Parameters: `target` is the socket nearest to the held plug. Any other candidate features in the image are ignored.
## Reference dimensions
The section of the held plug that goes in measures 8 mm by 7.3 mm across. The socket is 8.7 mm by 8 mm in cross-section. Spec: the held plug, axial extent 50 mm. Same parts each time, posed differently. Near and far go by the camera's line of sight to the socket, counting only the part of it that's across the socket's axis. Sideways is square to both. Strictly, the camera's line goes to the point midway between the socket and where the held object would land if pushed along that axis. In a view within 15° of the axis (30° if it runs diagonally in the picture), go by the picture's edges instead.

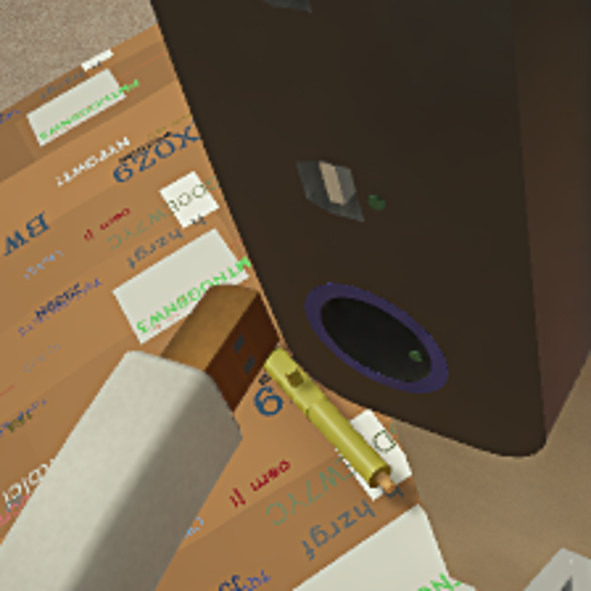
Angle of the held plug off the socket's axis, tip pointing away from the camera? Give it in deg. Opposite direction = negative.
3
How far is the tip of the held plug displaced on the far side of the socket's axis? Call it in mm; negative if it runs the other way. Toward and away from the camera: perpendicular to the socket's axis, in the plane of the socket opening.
1.2
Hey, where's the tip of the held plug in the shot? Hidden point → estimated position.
x=244, y=307

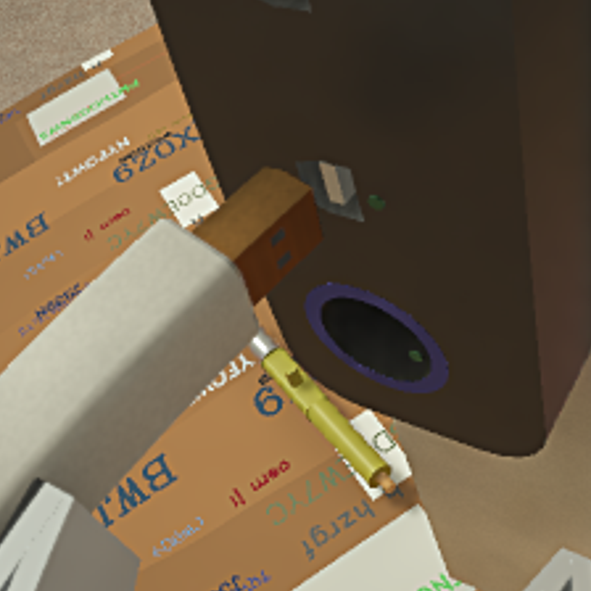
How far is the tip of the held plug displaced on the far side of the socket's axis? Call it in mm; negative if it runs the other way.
-9.4
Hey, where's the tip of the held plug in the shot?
x=294, y=198

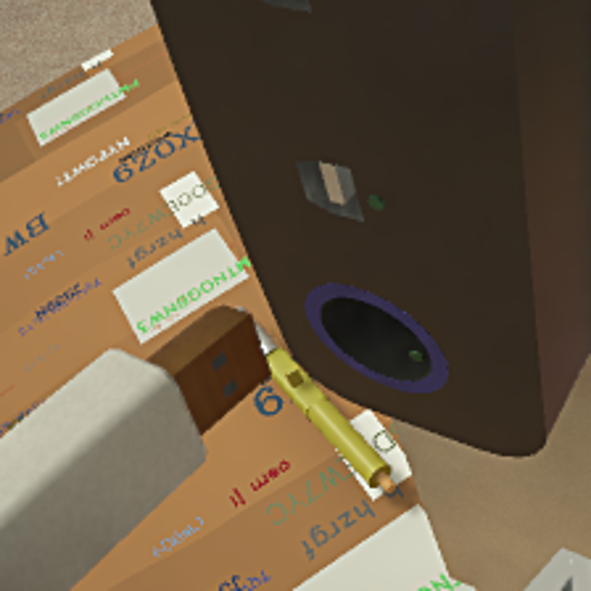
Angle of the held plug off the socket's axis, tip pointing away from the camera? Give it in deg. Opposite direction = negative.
4
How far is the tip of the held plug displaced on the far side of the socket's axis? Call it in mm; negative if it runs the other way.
0.3
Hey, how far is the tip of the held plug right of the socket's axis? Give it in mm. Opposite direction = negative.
2.0
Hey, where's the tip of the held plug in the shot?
x=241, y=335

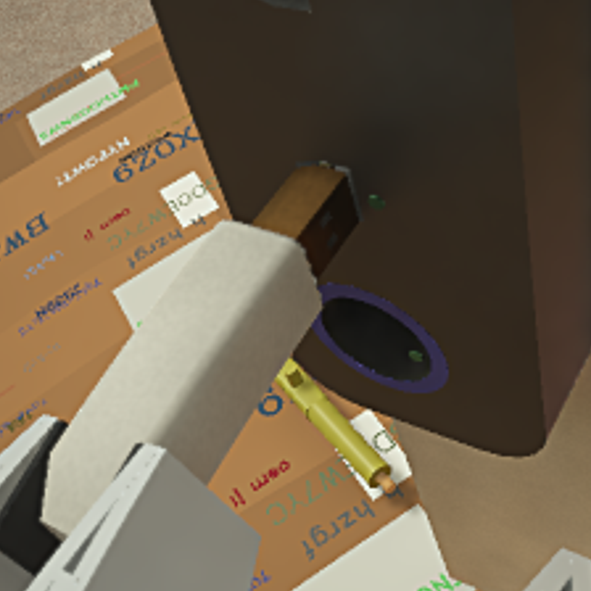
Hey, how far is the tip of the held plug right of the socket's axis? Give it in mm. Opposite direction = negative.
0.0
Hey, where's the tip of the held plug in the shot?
x=328, y=189

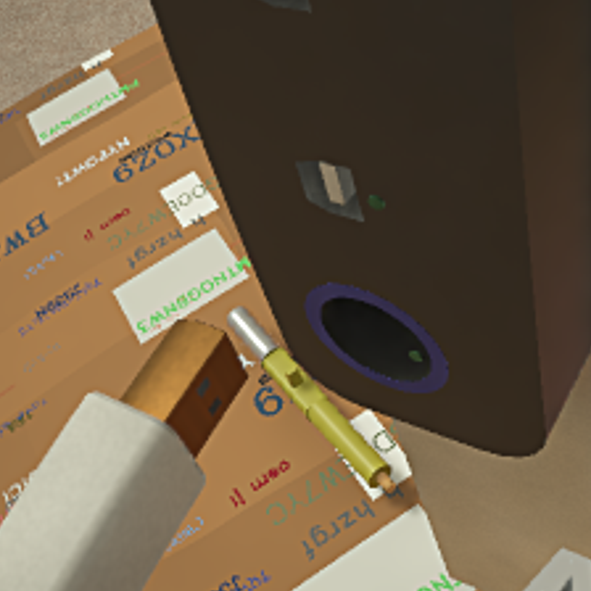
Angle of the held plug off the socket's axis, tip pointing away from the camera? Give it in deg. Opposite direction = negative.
0
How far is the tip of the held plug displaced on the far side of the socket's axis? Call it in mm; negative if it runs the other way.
-0.2
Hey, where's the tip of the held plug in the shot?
x=212, y=343

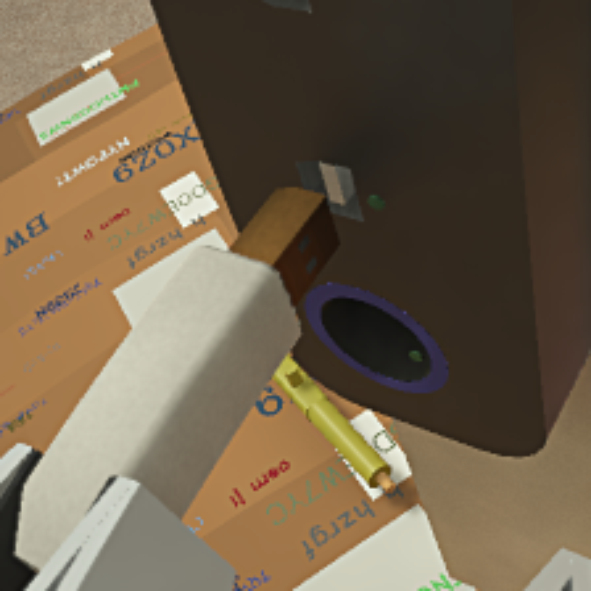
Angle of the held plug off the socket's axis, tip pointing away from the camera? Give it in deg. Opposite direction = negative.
0
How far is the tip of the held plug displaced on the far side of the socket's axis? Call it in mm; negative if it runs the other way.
-0.3
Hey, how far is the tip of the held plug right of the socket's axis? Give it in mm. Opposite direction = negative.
-0.2
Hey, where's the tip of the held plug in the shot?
x=308, y=211

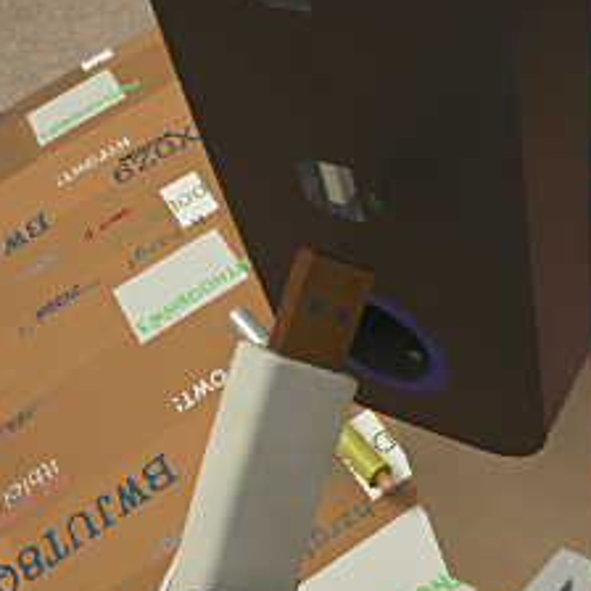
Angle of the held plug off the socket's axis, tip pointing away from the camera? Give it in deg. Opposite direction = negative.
-27
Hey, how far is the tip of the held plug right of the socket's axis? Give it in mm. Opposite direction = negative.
5.3
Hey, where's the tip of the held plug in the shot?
x=333, y=257

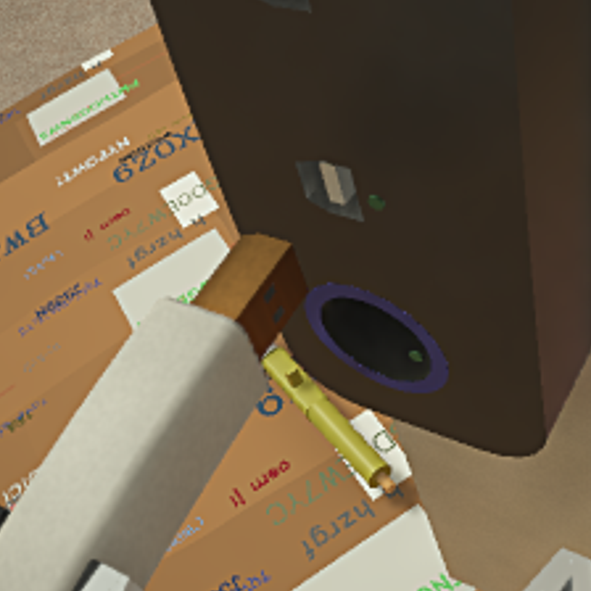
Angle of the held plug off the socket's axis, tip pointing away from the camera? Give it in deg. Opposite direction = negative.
0
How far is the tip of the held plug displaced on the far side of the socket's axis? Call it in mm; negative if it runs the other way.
0.0
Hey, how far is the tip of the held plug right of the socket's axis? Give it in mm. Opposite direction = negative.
0.0
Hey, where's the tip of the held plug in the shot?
x=275, y=258
